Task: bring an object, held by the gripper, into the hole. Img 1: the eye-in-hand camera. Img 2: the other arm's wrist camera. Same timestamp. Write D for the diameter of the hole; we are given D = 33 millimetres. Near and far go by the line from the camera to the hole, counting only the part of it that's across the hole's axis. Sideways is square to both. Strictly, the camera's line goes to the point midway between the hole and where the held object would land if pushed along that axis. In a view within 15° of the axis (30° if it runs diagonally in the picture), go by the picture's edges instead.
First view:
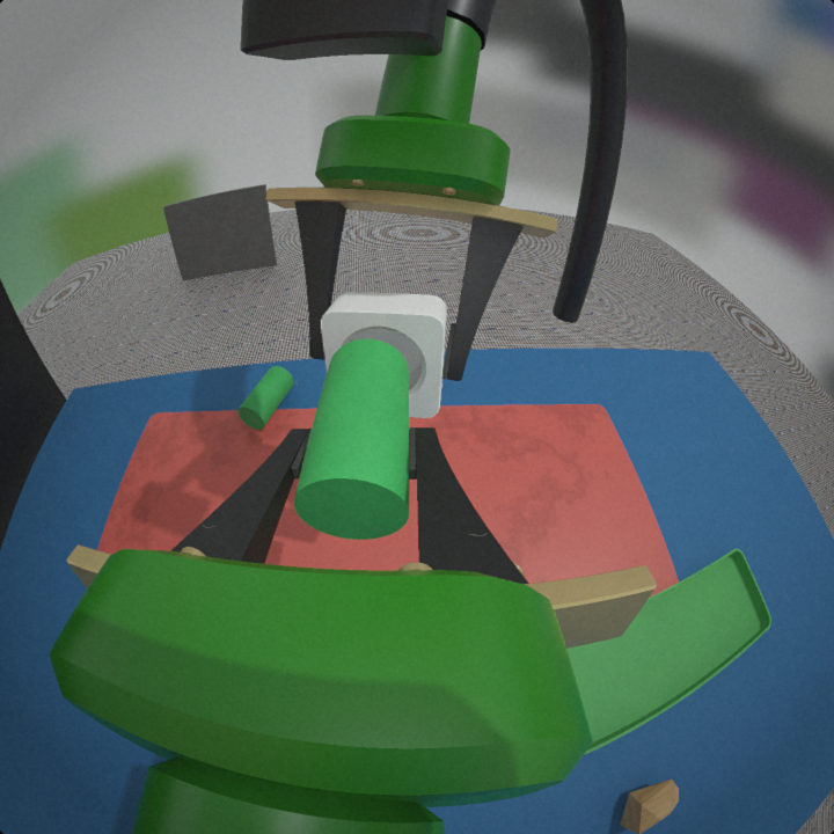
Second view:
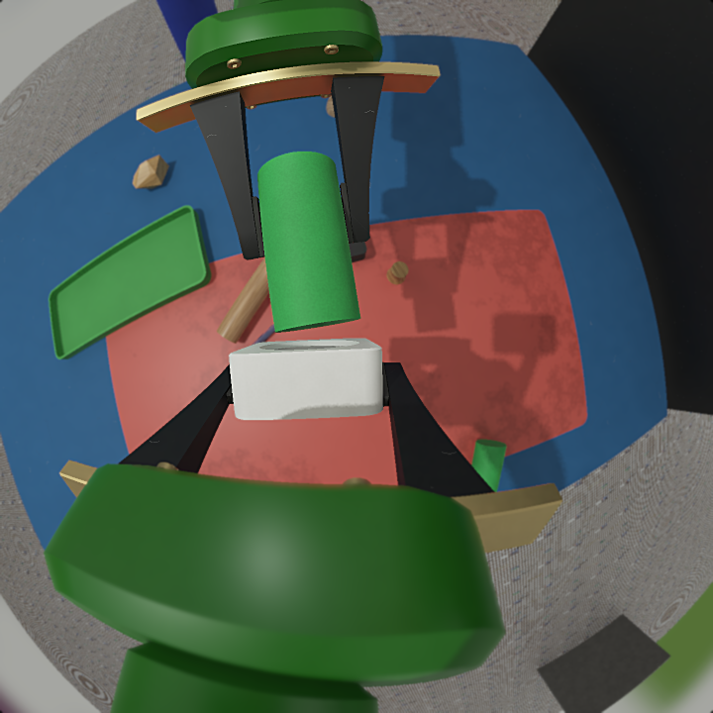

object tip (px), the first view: [368, 373]
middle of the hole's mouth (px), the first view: [380, 367]
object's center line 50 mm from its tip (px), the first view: [355, 476]
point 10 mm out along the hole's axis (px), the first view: [376, 381]
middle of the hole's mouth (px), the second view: [309, 344]
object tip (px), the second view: [318, 325]
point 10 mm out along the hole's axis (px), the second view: [308, 317]
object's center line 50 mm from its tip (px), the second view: [300, 199]
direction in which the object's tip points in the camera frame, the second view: [0.16, 0.99, 0.07]
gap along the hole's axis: 7 mm
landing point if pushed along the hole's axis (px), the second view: [318, 344]
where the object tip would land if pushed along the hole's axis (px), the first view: [372, 364]
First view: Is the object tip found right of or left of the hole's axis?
left
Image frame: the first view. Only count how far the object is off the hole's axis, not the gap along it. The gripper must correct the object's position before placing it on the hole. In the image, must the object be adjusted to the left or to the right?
To the right
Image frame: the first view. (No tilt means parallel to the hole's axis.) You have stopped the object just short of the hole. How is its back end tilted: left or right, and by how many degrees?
Right, 8°
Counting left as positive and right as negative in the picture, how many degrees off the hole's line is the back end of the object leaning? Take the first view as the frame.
-8°
